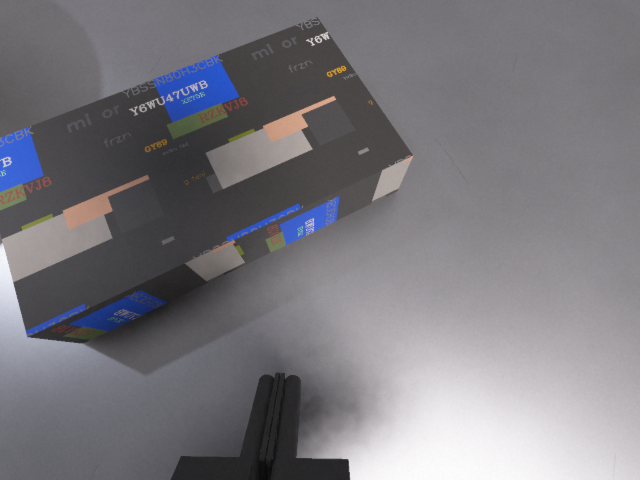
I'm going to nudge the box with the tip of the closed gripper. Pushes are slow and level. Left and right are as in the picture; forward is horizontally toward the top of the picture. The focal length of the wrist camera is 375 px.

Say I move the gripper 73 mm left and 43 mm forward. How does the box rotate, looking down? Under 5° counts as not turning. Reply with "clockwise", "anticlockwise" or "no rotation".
clockwise

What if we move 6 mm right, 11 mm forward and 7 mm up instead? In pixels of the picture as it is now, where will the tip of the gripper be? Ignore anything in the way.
[300, 343]
